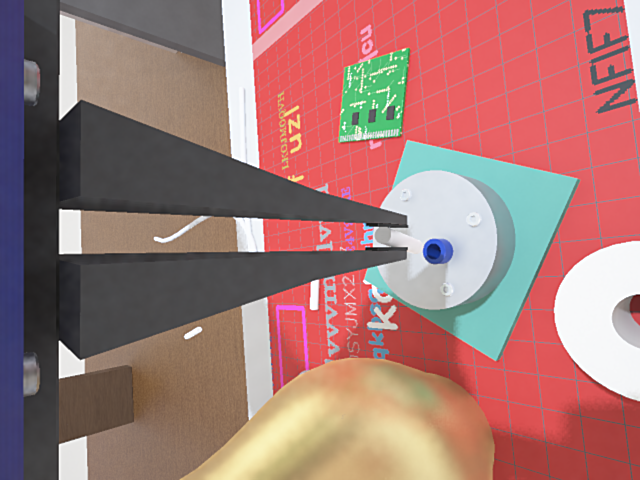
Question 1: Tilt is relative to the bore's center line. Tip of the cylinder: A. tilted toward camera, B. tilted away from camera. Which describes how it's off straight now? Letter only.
B

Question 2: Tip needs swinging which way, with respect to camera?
Toward the camera.

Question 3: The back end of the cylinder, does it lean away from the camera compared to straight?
No

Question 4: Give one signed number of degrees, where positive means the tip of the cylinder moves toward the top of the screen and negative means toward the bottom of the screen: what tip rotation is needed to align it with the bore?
6

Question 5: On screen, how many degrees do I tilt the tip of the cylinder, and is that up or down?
6°, up

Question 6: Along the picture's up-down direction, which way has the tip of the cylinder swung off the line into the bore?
Downward

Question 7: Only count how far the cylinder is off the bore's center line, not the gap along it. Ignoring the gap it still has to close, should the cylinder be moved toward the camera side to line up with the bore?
No

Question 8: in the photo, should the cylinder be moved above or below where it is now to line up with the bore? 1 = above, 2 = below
2

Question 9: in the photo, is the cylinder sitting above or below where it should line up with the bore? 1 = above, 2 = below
1
